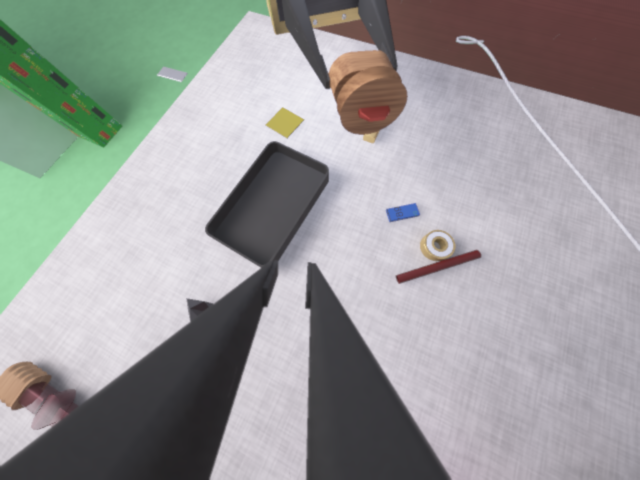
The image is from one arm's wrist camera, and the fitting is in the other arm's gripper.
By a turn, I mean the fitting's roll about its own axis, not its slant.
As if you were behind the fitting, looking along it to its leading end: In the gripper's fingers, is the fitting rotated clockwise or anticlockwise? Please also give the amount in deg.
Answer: anticlockwise, 6 degrees

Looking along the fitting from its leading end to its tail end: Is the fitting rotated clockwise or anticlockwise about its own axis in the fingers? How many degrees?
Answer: clockwise, 6 degrees
